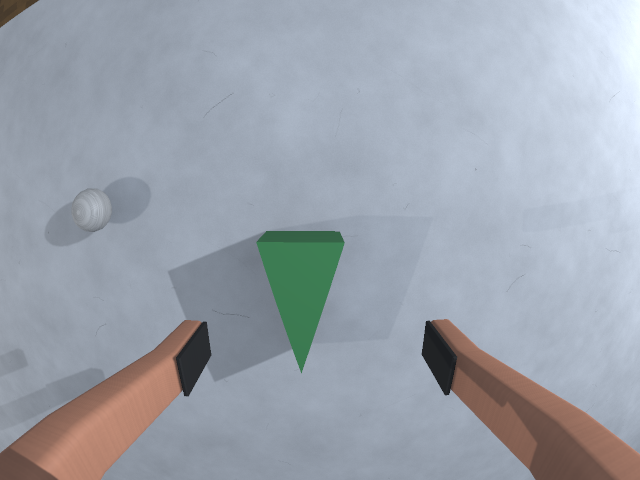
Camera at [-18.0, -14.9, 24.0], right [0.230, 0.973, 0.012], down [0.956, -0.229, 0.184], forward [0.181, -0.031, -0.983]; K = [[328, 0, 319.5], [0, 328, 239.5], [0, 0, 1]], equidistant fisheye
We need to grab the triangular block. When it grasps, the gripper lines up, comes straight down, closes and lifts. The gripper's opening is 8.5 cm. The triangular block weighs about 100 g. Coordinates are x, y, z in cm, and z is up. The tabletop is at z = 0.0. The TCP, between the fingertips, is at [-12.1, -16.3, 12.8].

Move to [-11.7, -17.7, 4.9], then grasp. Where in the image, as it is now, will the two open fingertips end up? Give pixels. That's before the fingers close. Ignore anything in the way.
[227, 290] and [363, 290]

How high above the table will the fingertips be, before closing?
4.9 cm

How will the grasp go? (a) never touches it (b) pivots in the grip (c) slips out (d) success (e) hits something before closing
a

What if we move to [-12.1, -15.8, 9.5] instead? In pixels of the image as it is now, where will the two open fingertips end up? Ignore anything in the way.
[238, 305] and [411, 304]

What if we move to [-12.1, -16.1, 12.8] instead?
[214, 337] and [428, 336]

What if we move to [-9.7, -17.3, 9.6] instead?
[226, 354] and [391, 354]

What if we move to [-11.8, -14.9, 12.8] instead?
[243, 340] and [455, 335]
